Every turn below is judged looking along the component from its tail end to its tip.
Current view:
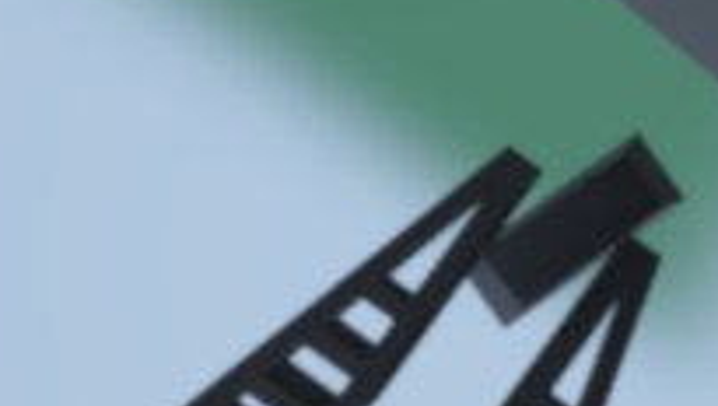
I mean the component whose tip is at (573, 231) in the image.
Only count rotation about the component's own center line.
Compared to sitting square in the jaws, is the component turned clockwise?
No
